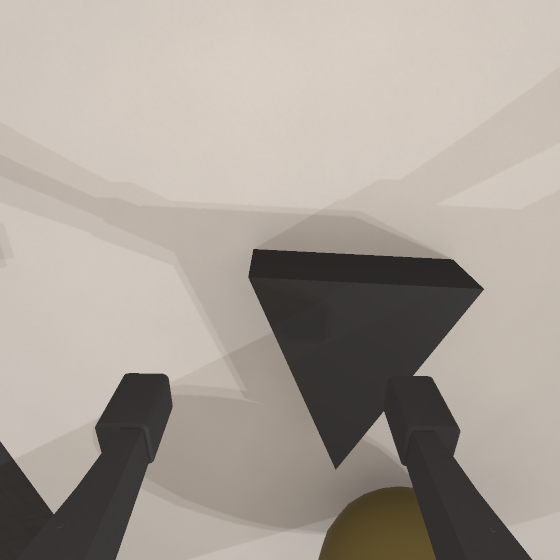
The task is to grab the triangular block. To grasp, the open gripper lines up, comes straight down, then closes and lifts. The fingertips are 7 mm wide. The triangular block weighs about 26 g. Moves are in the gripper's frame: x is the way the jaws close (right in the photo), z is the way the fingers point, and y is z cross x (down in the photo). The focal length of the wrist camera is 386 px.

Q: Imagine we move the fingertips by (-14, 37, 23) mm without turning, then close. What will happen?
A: A finger hits the triangular block on the way in.

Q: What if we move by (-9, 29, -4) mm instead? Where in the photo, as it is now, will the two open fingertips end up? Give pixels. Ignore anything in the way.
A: (141, 498) and (334, 500)
